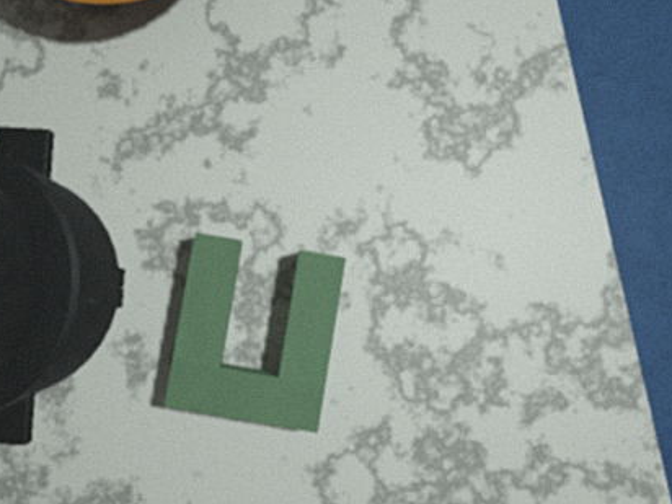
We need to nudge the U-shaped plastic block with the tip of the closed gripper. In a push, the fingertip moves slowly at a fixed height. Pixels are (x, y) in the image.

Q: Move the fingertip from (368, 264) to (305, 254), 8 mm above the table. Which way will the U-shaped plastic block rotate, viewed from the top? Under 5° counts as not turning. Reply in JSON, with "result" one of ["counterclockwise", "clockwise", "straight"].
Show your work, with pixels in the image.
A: In the image, it goes mostly left.
The center of mass is at (254, 339).
The push's line passes above the center of mass.
Pushing left, above the center of mass, turns it counterclockwise.
Answer: {"result": "counterclockwise"}
